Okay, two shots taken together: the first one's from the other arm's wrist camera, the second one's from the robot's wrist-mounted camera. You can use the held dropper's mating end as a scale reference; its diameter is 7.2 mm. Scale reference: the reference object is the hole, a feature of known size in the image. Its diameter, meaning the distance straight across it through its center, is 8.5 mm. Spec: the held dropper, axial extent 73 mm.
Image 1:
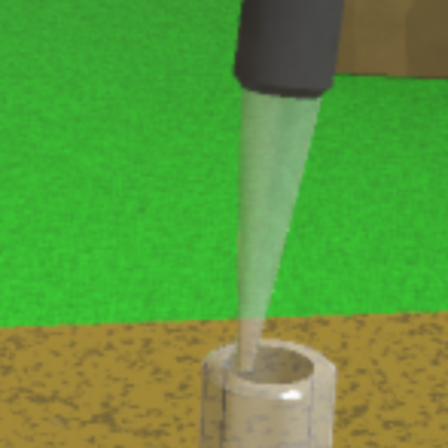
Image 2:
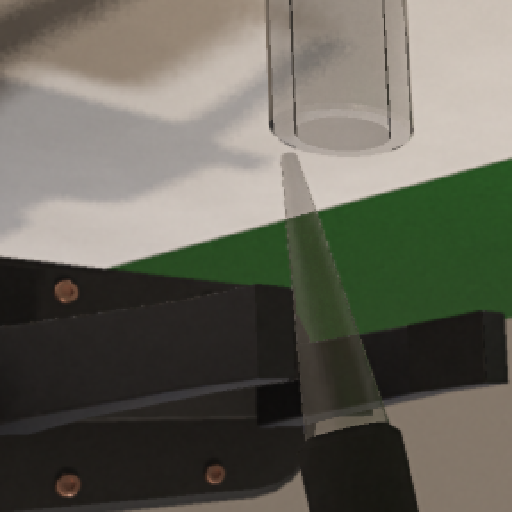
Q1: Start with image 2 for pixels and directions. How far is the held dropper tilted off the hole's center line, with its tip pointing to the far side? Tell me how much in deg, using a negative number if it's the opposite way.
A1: 3
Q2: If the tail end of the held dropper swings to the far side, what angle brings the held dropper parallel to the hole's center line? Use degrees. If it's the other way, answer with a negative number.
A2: 3
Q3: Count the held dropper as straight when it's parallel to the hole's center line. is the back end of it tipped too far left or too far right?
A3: right
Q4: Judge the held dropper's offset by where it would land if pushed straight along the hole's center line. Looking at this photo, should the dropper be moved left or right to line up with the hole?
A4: It should be moved right.
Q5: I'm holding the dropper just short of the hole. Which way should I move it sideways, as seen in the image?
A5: Right.
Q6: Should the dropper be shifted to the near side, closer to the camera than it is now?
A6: Yes
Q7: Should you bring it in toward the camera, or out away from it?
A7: In toward the camera
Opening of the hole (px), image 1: x=269, y=365
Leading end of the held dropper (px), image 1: x=244, y=369
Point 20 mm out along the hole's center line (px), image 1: x=281, y=164
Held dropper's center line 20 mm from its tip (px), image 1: x=272, y=156
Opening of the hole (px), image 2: x=343, y=134
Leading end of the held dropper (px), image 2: x=288, y=155
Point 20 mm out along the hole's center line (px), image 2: x=353, y=350
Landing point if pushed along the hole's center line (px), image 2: x=288, y=139
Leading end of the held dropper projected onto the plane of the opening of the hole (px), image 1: x=243, y=384
